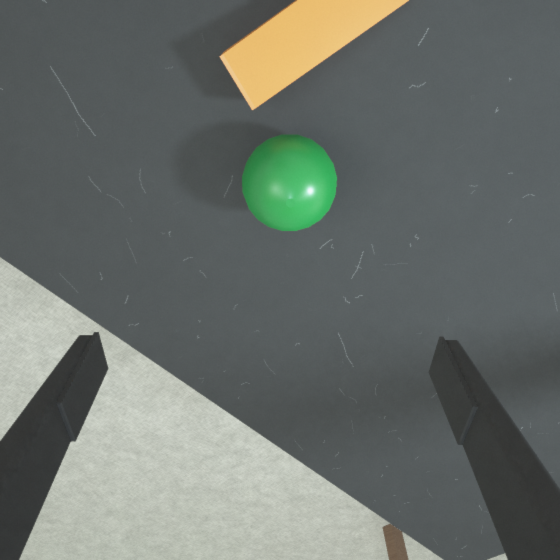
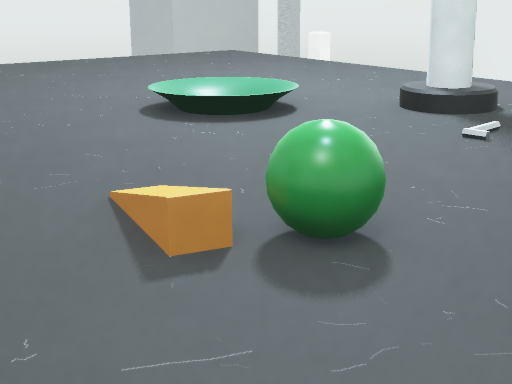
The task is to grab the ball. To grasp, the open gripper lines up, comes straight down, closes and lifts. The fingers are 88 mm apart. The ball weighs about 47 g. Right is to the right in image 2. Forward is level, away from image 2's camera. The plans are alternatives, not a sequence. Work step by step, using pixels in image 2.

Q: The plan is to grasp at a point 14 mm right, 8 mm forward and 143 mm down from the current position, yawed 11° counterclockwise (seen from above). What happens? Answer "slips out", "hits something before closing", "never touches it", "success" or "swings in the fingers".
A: Open fingertips: (319, 148) and (352, 196)
Their height above the table: 31 mm
Way in: clear.
The fingers overlap it by 22 mm from their tips.
Width at the pads: 52 mm
Once gripped, the pads press on it about 10° from head-on.
Weight: about 47 g
Center of mass: (325, 179), 4 mm horizontally from the middle of where it's gripped
The pads can hold that.
Answer: success

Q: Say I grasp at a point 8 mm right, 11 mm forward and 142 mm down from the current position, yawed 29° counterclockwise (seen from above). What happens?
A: Open fingertips: (280, 146) and (369, 188)
Their height above the table: 32 mm
Way in: clear.
The fingers overlap it by 21 mm from their tips.
Width at the pads: 51 mm
Once gripped, the pads press on it about 10° from head-on.
Weight: about 47 g
Center of mass: (325, 179), 1 mm horizontally from the middle of where it's gripped
The pads can hold that.
Answer: It's held firmly, and lifts cleanly.

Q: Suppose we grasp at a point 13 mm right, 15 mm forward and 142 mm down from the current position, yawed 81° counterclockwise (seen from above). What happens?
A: Open fingertips: (238, 156) and (429, 168)
Their height above the table: 32 mm
Way in: clear.
The fingers overlap it by 21 mm from their tips.
Width at the pads: 50 mm
Once gripped, the pads press on it about 15° from head-on.
Weight: about 47 g
Center of mass: (325, 179), 8 mm horizontally from the middle of where it's gripped
The pads can hold that.
Answer: It's held firmly, and lifts cleanly.
